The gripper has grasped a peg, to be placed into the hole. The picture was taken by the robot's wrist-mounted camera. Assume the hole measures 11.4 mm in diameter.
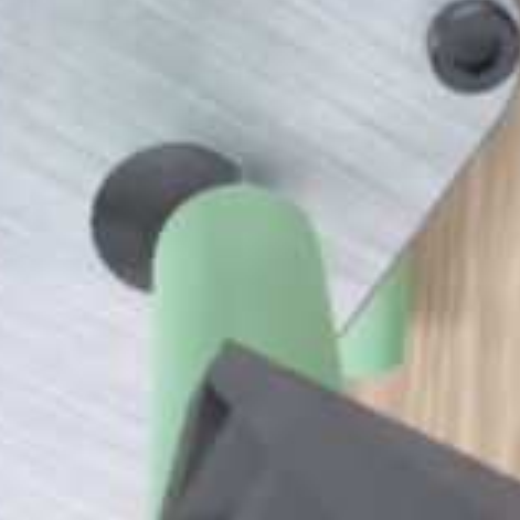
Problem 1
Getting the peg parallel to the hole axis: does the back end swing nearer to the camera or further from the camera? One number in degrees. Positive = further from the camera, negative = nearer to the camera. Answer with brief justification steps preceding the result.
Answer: If it were straight, the peg would be seen about 28° from end-on
It's seen about 20° from end-on
Its back end leans 28 - 20 = 8° nearer to the camera, so its leading end points further from the camera
So: 8

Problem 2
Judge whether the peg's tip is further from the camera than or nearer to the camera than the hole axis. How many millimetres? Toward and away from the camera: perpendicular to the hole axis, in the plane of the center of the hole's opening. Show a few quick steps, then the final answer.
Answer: Leading end at (238, 265), hole at (175, 221)
Gap along the axis ≈ 4.6 mm
Pushed straight in, it lands at (230, 234)
Its miss has a component of 26.5 px further from the camera
Scale that way ≈ 13.44 px/mm
Offset = 26.5 / 13.44 = 2.0 mm
So: 2.0 mm further

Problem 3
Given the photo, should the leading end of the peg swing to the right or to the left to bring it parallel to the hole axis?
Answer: Left

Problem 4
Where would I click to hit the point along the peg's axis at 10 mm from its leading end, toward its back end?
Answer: (243, 322)

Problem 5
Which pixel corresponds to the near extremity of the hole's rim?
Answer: (154, 145)

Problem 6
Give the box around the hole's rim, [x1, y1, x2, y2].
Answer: [90, 143, 259, 296]

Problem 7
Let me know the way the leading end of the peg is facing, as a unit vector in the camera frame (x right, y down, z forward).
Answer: [-0.07, -0.45, 0.89]
